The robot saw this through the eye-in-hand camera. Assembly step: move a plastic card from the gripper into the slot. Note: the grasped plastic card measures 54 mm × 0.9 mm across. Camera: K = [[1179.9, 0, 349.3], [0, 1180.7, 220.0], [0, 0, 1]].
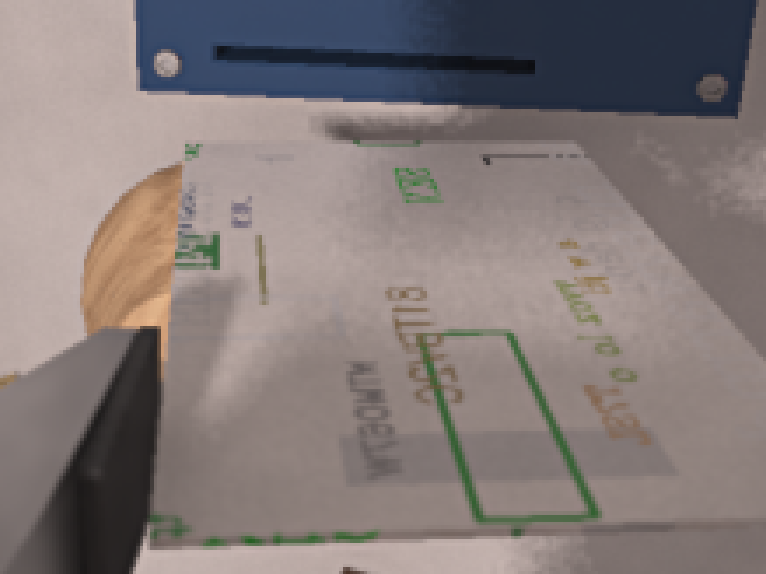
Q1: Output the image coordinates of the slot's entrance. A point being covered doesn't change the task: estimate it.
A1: (373, 60)
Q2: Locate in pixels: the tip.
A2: (383, 143)
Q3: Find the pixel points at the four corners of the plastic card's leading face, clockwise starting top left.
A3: (195, 140), (564, 140), (564, 146), (195, 147)
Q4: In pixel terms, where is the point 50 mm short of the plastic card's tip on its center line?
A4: (446, 305)
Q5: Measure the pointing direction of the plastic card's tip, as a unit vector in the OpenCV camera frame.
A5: [-0.10, -0.38, 0.92]
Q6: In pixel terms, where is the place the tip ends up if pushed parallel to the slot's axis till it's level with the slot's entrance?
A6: (388, 60)
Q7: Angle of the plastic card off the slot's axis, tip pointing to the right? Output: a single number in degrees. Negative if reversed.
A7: -8
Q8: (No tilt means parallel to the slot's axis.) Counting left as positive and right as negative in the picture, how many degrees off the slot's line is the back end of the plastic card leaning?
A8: -8°
